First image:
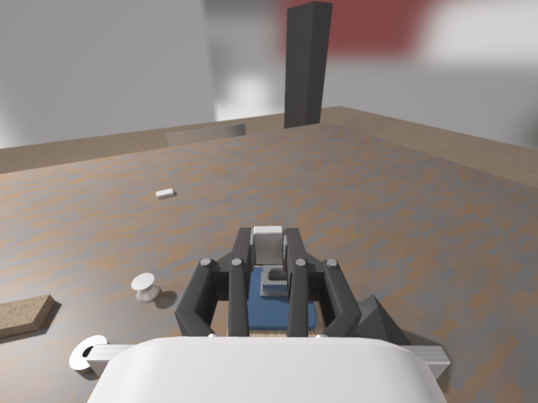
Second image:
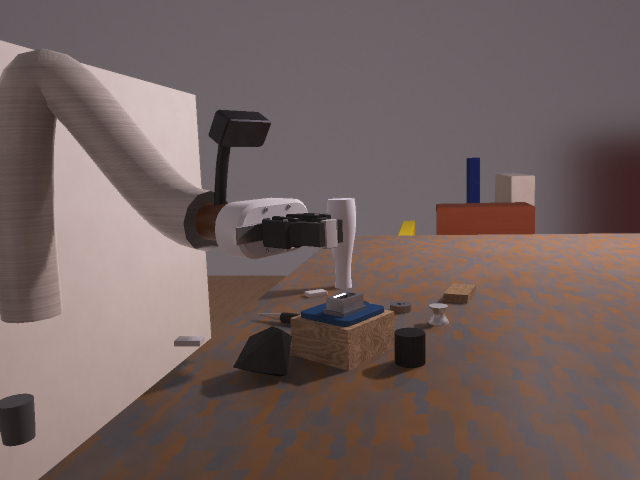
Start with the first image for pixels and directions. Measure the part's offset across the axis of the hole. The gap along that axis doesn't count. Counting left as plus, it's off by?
8.9 mm
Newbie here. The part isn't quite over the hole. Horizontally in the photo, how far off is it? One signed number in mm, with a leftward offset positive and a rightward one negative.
+8.9 mm
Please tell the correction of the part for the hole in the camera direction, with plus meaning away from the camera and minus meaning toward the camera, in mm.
+24.5 mm
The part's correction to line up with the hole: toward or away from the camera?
Away
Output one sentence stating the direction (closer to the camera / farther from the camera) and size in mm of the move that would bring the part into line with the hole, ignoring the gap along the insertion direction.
Move it 24.5 mm farther from the camera.
